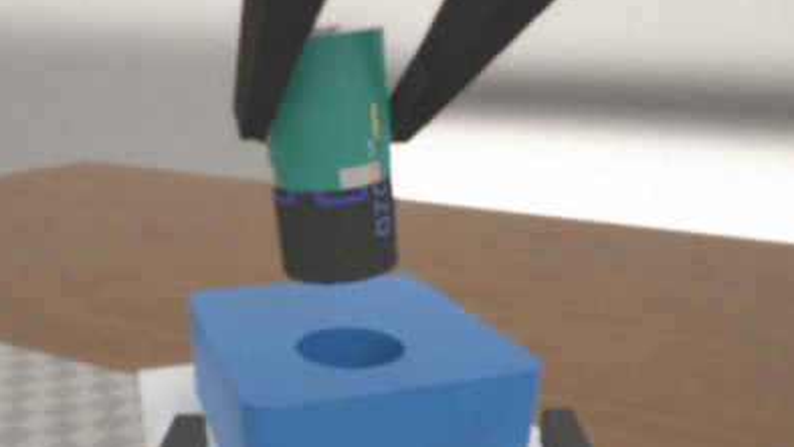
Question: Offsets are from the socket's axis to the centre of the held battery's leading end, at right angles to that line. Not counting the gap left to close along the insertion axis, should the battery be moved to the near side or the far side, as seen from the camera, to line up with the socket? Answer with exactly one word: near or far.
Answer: far
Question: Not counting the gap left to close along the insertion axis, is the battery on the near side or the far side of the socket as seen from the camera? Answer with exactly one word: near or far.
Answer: near
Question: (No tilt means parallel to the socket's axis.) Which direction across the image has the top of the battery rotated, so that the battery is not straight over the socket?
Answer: Left
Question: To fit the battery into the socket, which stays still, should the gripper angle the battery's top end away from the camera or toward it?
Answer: Angle the top end 4 degrees away from the camera.
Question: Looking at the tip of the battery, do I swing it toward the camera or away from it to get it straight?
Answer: Toward
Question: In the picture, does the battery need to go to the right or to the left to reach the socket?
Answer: It needs to go to the right.
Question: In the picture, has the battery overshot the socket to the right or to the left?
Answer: It has overshot to the left.
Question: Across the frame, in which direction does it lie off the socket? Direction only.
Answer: left
